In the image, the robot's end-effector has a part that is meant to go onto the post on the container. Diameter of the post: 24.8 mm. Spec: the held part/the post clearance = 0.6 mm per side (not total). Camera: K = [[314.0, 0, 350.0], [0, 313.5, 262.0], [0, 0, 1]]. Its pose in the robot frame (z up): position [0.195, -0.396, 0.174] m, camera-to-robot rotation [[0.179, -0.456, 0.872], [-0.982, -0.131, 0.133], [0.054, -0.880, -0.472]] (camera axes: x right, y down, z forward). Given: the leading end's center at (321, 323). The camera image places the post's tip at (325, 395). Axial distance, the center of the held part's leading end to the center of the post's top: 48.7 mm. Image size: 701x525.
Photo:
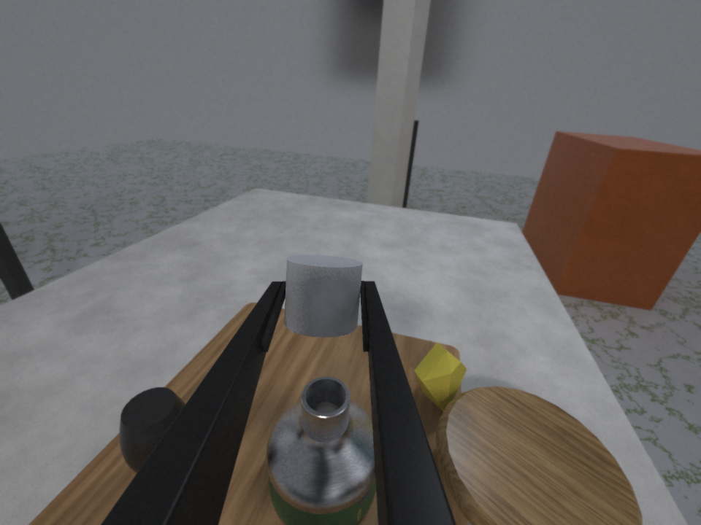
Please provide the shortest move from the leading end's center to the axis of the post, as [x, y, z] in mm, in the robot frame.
[4.0, -1.9, 0.0]
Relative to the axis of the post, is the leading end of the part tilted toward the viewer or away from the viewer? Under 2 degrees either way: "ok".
toward
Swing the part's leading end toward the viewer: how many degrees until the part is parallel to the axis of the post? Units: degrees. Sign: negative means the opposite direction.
-19
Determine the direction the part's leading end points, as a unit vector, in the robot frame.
[-0.33, -0.03, -0.94]
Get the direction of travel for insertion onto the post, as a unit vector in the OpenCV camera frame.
[-0.05, 0.88, 0.47]
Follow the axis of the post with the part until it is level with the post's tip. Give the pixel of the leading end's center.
(320, 401)
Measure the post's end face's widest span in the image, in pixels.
47
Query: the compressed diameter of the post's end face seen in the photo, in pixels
40
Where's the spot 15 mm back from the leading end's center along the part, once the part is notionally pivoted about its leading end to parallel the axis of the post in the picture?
(321, 293)
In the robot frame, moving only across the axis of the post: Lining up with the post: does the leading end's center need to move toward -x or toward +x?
+x
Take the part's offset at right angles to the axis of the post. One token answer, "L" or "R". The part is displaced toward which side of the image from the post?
L
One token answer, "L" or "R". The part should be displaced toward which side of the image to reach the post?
R
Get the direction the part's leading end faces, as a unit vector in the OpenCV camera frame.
[-0.08, 0.99, 0.15]
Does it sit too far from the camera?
No.
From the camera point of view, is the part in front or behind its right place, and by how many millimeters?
In front, 3.4 mm
